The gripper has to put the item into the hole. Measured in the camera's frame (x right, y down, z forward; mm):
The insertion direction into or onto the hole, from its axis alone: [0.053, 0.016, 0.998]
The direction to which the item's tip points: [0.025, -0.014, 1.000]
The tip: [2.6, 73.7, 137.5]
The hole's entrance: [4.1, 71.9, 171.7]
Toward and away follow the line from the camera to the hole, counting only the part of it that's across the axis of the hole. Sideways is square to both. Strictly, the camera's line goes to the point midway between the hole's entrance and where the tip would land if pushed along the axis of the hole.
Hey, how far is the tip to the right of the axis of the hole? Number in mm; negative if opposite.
0
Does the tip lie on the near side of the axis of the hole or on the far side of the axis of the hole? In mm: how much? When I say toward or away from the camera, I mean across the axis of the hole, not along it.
2 mm to the far side
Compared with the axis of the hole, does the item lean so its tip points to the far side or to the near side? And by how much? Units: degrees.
2° to the near side
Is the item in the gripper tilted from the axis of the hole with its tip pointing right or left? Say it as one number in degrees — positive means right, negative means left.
-2
